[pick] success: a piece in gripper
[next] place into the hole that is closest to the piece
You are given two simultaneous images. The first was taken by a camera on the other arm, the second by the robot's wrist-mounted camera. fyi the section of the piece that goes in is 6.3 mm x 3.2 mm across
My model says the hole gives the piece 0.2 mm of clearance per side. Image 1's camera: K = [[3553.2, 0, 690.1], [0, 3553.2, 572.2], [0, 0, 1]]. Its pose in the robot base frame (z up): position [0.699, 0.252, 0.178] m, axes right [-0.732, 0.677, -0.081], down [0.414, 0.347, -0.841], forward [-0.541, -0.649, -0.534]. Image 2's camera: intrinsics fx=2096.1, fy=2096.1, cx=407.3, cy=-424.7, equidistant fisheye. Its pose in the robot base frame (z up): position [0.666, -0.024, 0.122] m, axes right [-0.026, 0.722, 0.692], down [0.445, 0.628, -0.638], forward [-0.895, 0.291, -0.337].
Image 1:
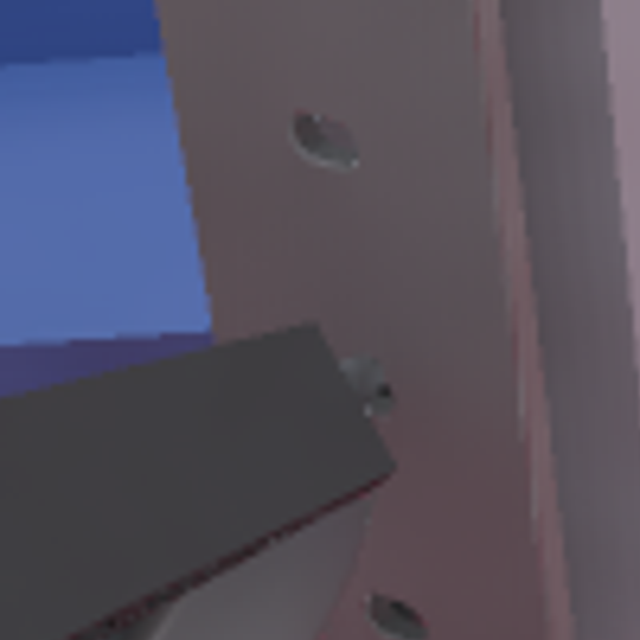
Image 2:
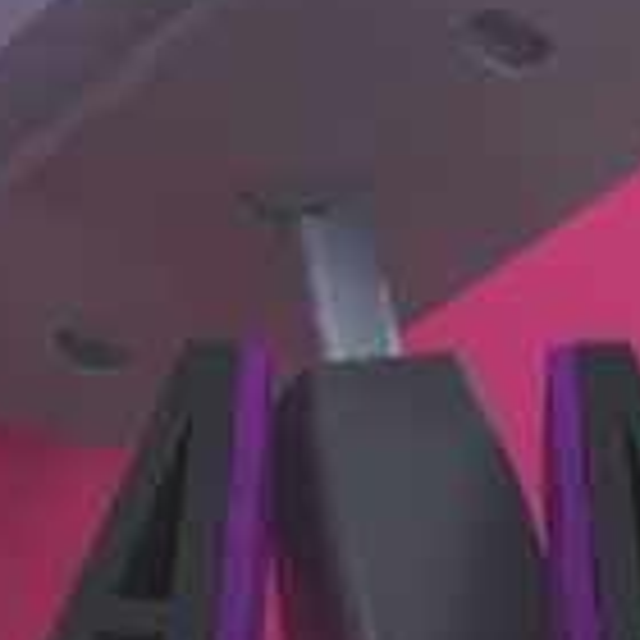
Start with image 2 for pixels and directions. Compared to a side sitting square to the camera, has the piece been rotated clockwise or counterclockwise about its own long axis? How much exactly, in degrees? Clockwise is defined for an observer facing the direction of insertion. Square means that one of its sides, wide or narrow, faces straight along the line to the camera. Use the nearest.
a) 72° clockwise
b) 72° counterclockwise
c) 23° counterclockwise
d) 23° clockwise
d

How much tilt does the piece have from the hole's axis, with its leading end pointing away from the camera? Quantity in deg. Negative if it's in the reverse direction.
-18

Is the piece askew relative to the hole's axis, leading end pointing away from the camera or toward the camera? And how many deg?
18° toward

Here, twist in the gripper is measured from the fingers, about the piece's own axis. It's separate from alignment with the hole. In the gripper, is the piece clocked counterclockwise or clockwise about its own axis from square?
Clockwise

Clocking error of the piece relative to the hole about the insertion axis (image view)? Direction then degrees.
CCW 27 deg

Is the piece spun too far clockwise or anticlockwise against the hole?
anticlockwise

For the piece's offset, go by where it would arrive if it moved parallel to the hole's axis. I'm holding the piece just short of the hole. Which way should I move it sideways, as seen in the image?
Left.

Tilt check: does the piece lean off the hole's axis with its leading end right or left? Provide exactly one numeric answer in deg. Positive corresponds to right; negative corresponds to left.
-7

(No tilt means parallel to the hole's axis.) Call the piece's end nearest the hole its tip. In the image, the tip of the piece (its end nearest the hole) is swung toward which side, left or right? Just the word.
left
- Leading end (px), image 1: [354, 375]
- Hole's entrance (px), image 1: [360, 391]
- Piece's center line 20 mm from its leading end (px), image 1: [251, 531]
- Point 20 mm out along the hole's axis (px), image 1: [189, 502]
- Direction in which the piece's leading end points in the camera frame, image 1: [0.32, -0.64, 0.70]
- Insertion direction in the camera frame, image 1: [0.61, -0.47, 0.64]
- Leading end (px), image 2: [328, 221]
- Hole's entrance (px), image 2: [282, 211]
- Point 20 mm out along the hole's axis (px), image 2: [299, 440]
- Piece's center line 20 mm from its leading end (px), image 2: [386, 486]
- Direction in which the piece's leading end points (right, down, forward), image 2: [-0.21, -0.77, 0.61]
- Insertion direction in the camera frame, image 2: [-0.09, -0.54, 0.83]
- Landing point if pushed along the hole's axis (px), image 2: [326, 200]
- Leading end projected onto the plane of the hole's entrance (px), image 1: [370, 364]

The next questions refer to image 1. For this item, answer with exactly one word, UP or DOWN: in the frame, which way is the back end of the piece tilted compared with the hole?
DOWN

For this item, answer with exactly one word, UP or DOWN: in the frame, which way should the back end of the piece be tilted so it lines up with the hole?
UP
